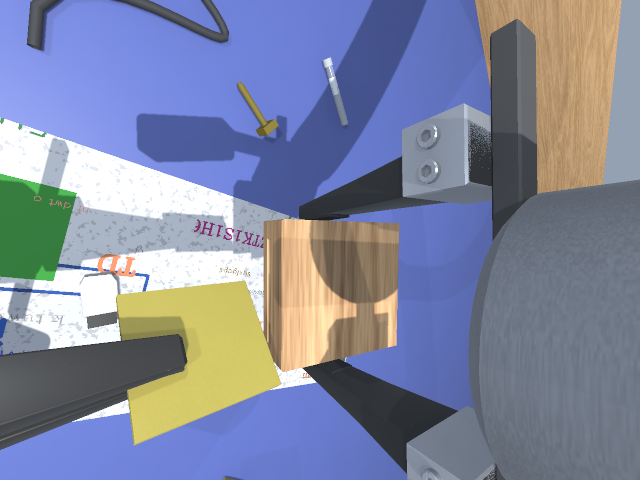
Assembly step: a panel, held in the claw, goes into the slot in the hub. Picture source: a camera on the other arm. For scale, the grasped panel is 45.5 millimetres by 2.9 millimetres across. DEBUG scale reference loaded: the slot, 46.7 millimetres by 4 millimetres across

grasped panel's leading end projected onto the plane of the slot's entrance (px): (274, 327)

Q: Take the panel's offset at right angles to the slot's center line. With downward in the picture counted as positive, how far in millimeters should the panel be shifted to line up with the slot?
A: -15 mm

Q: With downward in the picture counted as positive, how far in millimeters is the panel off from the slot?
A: +15 mm
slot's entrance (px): (268, 292)

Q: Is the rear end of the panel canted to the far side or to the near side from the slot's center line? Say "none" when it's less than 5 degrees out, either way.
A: near side

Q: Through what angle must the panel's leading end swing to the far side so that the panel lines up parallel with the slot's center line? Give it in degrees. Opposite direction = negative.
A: -13
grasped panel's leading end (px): (260, 329)
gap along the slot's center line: 6 mm

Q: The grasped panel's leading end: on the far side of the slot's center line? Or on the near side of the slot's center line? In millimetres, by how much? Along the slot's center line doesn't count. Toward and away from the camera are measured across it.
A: 4 mm to the near side

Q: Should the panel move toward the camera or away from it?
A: away

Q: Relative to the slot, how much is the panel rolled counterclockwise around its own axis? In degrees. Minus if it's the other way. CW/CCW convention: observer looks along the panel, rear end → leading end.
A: +39

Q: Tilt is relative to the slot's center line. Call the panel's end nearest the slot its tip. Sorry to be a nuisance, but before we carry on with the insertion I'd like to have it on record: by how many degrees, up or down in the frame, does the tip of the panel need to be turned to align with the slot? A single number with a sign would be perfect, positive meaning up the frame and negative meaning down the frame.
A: -4°

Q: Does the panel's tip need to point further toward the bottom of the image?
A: Yes
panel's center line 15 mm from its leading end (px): (225, 337)

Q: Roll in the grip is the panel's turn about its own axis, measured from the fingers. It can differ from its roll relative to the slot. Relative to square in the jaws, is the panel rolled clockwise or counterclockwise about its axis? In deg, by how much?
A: 0 degrees
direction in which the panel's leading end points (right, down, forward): [0.75, -0.03, 0.66]
